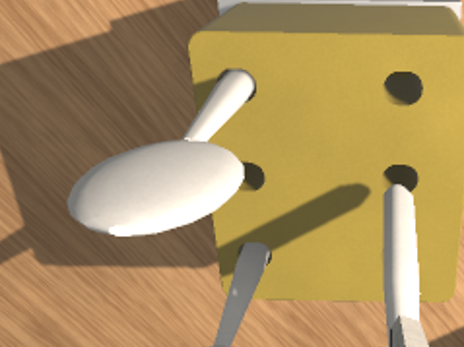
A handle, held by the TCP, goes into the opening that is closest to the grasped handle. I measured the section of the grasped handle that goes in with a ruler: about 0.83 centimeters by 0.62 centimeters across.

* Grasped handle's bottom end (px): (398, 191)
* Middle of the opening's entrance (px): (399, 179)
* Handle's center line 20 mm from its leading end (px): (399, 232)
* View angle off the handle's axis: 30 degrees
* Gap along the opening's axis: 10 mm
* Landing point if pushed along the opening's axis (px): (397, 177)
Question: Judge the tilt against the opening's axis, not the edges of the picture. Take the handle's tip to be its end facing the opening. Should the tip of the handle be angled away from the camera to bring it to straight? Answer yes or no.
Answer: yes
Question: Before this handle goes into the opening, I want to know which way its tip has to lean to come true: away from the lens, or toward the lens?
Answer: Away from the lens
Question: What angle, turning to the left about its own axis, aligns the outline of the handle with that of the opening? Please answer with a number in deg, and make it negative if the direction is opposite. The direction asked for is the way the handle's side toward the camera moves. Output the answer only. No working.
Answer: 23
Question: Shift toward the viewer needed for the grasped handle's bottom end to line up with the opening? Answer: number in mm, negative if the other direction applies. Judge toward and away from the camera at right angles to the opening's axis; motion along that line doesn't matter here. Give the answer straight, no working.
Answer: -1
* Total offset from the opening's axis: 1 mm
